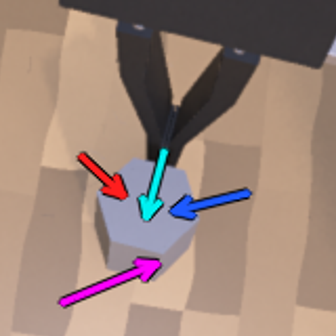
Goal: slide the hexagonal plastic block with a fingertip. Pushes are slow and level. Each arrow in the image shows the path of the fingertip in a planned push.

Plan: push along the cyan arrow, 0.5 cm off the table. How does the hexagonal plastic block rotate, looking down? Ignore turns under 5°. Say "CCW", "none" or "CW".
none
